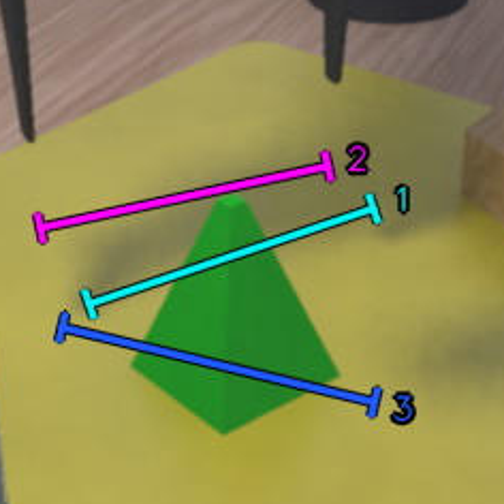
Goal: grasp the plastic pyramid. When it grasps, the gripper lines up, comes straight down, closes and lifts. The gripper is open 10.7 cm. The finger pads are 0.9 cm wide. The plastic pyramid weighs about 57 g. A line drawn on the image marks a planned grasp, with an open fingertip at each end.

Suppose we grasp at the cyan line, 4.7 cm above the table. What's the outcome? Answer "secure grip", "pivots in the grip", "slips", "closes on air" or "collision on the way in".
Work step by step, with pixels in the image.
Open fingertips: (89, 304) and (373, 208)
Way in: clear.
The fingers overlap it by 1.8 cm from their tips.
Width at the pads: 1.9 cm
Once gripped, the pads press on it about 20° from head-on.
Weight: about 57 g
Center of mass: (233, 324), 0.3 cm horizontally from the middle of where it's gripped
The pads can hold that.
Answer: secure grip
